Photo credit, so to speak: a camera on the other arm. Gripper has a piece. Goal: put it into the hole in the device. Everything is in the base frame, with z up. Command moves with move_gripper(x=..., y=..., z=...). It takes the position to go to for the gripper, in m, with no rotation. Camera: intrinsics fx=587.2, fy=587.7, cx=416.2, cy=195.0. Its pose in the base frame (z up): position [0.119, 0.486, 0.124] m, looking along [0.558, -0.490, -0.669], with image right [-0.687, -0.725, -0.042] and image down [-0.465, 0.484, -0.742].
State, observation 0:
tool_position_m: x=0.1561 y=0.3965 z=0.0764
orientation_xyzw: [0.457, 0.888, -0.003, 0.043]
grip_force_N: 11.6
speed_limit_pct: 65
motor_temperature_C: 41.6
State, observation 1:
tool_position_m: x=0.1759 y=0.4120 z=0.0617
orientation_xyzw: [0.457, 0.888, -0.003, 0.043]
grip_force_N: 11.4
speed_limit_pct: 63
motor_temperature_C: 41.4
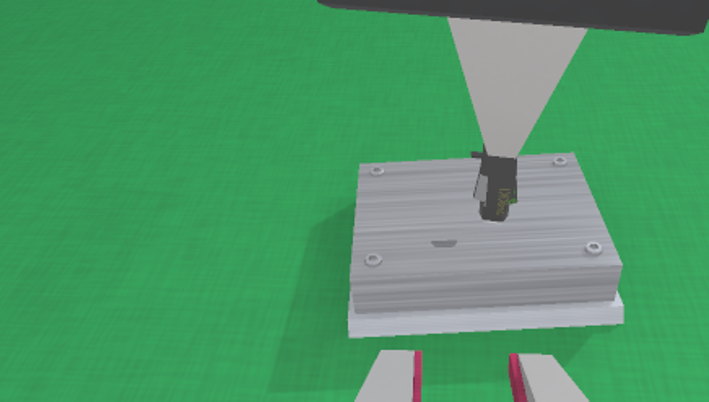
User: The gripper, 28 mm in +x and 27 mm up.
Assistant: move_gripper(x=0.2039, y=0.4120, z=0.0887)
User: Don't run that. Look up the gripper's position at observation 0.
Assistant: x=0.1561 y=0.3965 z=0.0764
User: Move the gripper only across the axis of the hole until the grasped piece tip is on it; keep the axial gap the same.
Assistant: move_gripper(x=0.1885, y=0.4152, z=0.0611)
